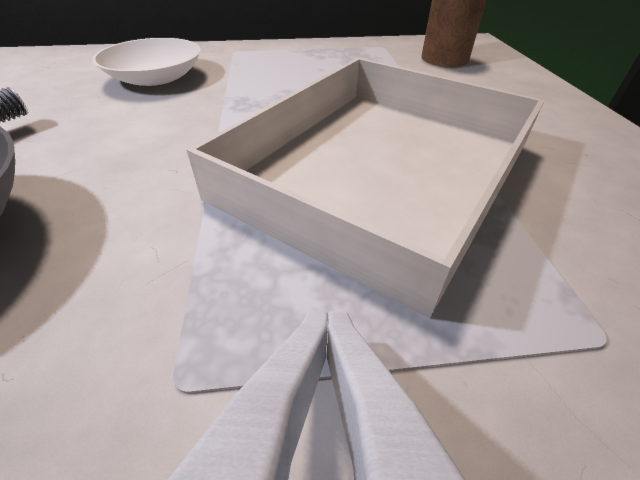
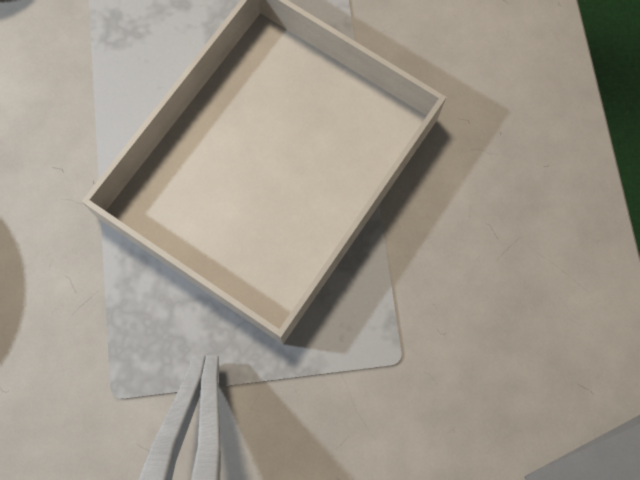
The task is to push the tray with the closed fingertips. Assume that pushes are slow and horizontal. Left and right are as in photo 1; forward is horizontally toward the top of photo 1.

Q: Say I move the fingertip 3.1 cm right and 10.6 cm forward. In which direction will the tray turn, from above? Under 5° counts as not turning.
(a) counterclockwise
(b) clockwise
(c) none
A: c

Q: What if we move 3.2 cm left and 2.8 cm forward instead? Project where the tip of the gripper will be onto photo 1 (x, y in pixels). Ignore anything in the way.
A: (264, 280)

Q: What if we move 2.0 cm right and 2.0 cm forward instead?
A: (367, 293)

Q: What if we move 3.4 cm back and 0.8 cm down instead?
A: (328, 410)

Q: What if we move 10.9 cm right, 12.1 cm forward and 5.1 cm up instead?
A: (504, 107)

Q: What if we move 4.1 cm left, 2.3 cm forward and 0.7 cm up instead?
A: (244, 277)

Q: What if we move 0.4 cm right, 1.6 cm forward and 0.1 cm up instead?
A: (334, 298)

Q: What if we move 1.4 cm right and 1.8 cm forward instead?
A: (354, 295)
